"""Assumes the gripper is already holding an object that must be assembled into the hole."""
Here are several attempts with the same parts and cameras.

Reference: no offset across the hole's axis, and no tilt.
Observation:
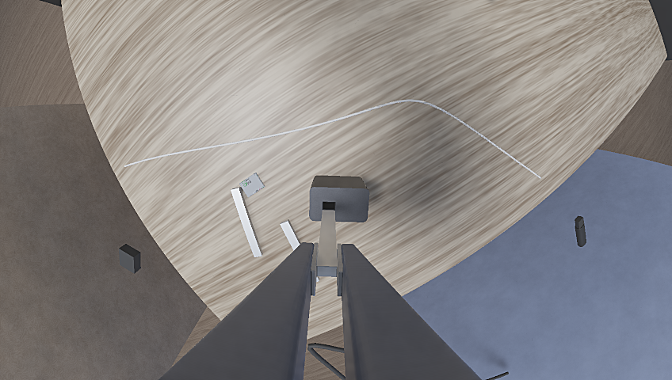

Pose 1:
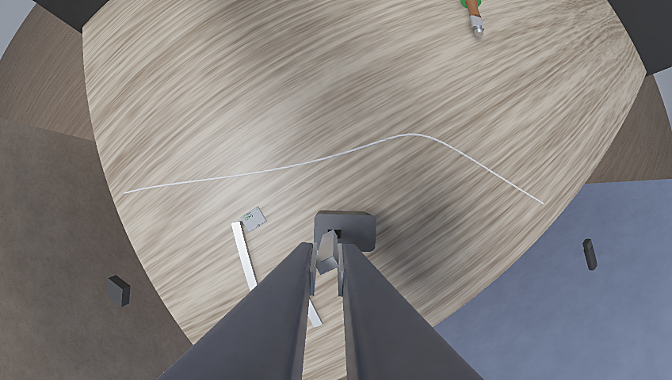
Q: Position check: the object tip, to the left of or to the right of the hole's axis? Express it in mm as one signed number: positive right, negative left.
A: -3.2

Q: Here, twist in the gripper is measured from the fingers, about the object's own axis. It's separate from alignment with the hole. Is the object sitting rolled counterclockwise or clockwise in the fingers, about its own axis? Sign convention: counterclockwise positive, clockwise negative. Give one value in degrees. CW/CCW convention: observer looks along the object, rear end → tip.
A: 29

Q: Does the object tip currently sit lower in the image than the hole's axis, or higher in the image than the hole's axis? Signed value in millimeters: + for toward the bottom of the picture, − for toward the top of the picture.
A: 0.1

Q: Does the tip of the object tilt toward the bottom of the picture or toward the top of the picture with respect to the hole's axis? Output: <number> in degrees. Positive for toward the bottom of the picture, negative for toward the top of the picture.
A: -1

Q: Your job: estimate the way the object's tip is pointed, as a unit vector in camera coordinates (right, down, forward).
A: [0.00, 0.00, 1.00]

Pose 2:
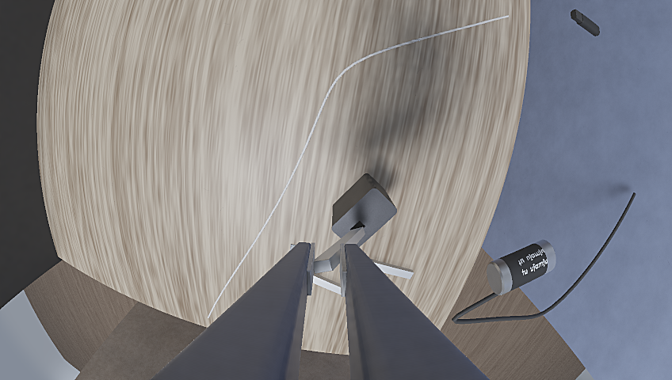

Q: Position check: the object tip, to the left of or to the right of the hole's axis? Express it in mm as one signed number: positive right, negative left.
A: -0.1

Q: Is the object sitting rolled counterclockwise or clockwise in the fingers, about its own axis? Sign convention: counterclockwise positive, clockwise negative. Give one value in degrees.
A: 19

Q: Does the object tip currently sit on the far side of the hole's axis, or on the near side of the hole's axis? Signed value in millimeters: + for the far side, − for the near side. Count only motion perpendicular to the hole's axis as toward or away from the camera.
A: -2.2

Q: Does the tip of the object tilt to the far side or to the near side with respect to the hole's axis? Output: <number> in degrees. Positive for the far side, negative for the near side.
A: 17

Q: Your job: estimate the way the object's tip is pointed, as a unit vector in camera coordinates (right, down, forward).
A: [0.29, -0.04, 0.96]

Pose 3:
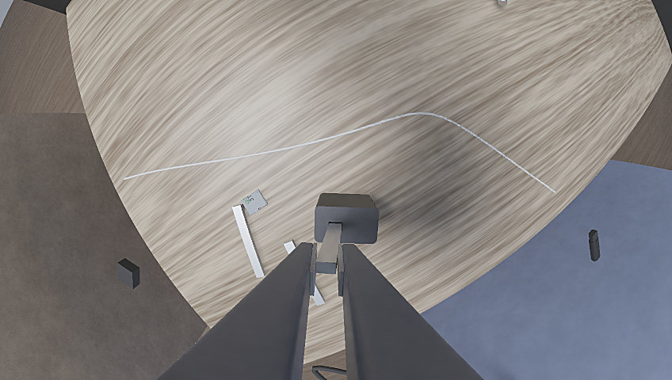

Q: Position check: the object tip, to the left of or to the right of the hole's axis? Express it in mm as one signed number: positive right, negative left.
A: 0.0

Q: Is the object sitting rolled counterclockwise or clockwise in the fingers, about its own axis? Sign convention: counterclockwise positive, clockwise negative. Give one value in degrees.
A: 0

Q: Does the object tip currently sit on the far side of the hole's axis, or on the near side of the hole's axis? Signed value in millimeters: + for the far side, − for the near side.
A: -0.1

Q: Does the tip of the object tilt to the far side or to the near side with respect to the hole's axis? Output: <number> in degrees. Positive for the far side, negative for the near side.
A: 5

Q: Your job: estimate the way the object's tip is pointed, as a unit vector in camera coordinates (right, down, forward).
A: [0.05, -0.09, 0.99]

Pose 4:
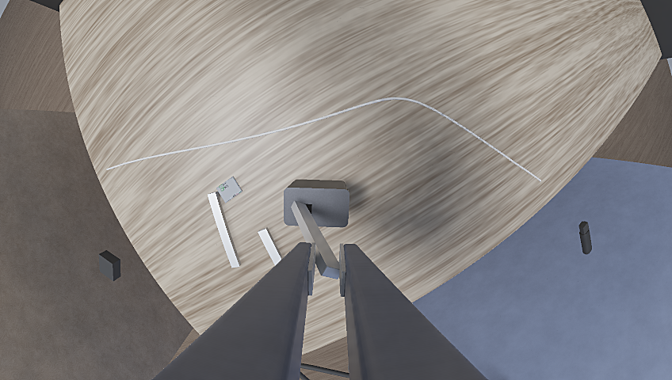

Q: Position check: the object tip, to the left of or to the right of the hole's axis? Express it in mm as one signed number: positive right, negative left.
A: -4.1

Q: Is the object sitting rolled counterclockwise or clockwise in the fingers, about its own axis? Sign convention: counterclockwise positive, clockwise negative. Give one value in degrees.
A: -27

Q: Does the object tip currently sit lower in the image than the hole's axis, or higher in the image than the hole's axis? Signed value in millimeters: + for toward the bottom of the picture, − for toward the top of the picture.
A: -2.8

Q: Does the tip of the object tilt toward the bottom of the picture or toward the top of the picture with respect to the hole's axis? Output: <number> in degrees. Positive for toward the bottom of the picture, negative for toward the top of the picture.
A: -11

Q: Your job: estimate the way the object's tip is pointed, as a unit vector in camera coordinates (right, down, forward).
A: [-0.32, -0.34, 0.88]

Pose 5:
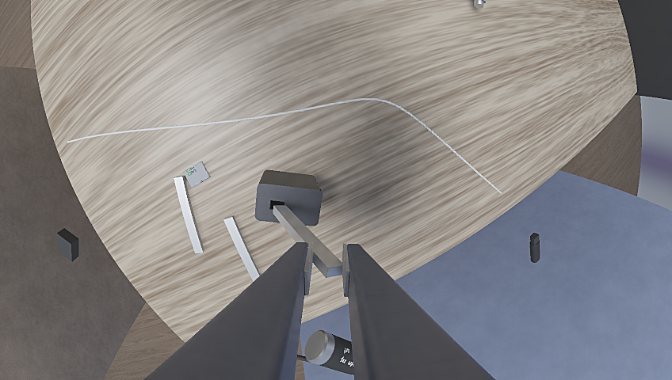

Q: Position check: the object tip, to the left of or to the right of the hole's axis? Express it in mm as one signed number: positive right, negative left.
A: 1.7

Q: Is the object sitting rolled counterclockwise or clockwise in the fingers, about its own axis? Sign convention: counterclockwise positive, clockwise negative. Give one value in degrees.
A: -10

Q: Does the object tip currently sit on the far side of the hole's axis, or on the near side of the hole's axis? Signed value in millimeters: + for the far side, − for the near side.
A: 0.1

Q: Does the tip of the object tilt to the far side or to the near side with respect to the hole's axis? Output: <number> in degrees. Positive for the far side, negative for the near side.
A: -1

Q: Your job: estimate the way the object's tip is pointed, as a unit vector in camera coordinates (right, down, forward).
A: [-0.50, -0.30, 0.81]

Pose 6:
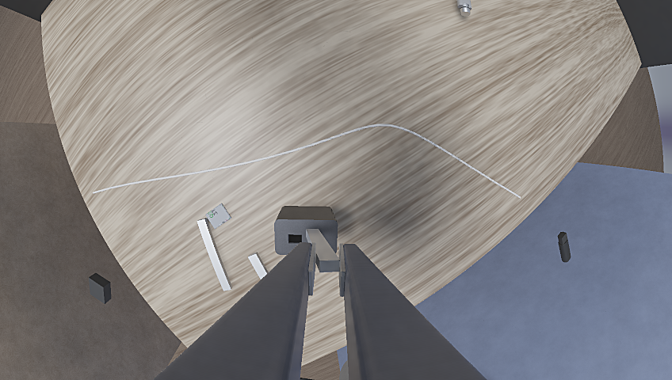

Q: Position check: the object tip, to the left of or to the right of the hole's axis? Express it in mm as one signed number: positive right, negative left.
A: 11.7

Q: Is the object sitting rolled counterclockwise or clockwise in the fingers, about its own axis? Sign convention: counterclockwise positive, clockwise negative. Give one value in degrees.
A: 1

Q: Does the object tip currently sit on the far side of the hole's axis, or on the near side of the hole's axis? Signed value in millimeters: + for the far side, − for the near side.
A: -6.7

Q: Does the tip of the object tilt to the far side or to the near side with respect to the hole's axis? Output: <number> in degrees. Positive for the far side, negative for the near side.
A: 7

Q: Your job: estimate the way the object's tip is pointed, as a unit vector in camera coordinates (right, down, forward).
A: [-0.19, -0.03, 0.98]

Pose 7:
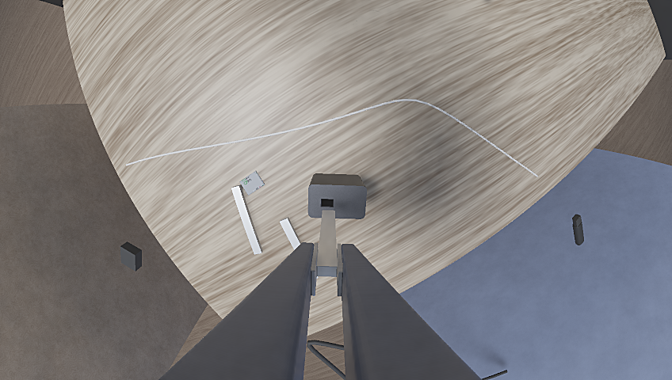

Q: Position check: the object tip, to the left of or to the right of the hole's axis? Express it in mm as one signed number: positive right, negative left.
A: 1.4

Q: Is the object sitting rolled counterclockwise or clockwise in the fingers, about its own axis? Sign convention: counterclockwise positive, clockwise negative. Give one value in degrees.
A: 0

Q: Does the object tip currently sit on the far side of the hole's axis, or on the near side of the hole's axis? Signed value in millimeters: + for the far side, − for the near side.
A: 0.8

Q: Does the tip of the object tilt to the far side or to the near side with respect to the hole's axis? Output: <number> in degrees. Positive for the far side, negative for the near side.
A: 0

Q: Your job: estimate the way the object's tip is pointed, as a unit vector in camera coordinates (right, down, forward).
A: [-0.02, -0.24, 0.97]
